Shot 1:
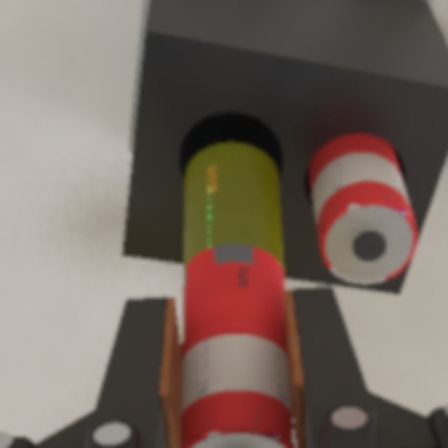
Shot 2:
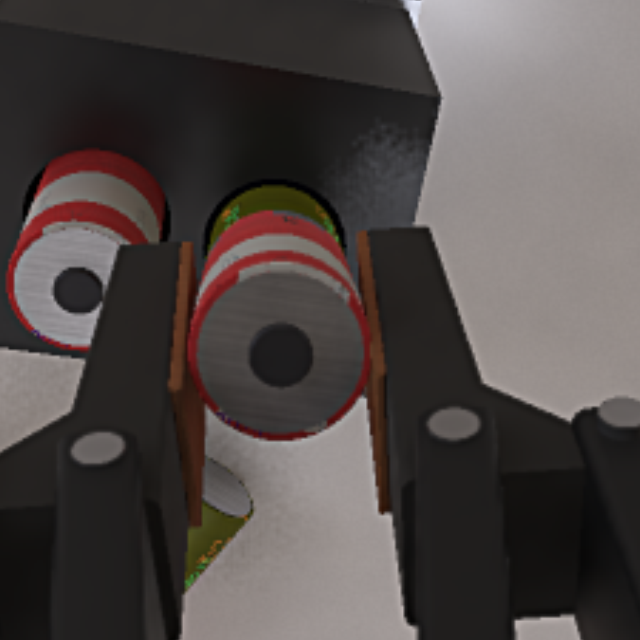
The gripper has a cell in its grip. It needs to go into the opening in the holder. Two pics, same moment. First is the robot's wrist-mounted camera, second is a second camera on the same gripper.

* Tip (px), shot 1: [232, 178]
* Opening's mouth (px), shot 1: [231, 161]
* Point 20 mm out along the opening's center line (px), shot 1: [232, 212]
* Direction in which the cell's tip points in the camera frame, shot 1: [-0.06, -0.83, 0.56]
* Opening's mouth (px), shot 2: [274, 246]
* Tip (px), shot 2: [274, 249]
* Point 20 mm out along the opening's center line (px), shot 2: [276, 304]
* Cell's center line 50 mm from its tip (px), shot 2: [278, 322]
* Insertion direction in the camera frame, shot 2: [-0.08, -0.48, 0.87]
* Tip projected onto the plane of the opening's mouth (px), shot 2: [274, 237]
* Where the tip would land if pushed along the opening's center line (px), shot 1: [231, 167]
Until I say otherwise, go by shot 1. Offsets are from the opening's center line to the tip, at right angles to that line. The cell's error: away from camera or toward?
Away from the camera.
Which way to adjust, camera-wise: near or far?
Near.
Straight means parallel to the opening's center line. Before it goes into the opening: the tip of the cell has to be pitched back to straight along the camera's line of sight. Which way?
Away from the lens
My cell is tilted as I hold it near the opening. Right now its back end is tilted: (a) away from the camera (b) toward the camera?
a
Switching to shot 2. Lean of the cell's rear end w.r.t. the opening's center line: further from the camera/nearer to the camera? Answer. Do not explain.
Nearer
